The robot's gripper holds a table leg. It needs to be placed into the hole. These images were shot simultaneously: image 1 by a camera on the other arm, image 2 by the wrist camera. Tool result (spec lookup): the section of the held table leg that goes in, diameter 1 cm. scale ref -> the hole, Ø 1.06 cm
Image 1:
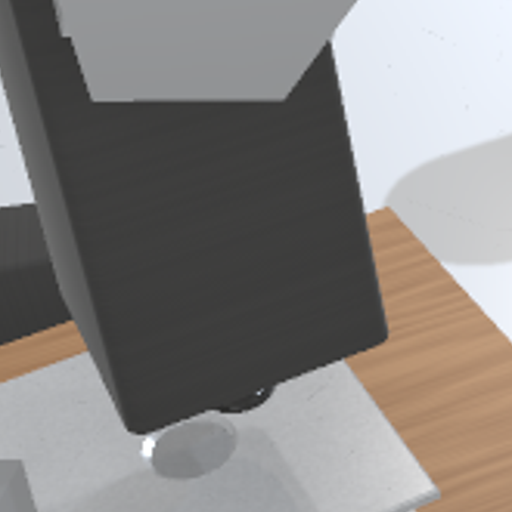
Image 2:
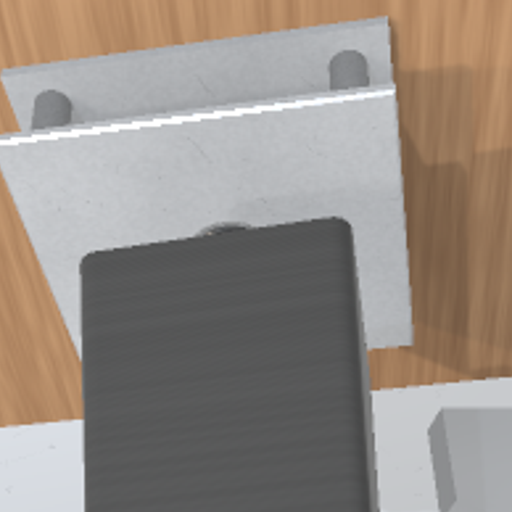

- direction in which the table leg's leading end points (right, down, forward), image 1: [0.07, 0.72, 0.69]
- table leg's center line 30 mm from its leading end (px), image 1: (190, 191)
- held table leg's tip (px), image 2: (230, 252)
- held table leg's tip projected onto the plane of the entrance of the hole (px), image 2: (230, 213)
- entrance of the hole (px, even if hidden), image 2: (230, 254)
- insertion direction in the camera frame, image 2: [0.00, -0.82, 0.57]
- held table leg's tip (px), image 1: (237, 388)
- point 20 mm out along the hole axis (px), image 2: (230, 368)
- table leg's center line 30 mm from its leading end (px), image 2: (239, 438)

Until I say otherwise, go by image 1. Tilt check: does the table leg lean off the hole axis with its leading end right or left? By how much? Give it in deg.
left, 1 deg

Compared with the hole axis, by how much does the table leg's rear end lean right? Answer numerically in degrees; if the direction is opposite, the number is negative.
1
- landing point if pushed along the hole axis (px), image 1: (248, 428)
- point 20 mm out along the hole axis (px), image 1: (152, 325)

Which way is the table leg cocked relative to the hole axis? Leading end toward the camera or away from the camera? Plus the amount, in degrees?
away, 2 deg
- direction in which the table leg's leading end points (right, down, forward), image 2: [-0.04, -0.81, 0.59]
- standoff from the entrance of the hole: 7.1 mm
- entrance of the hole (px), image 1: (189, 444)
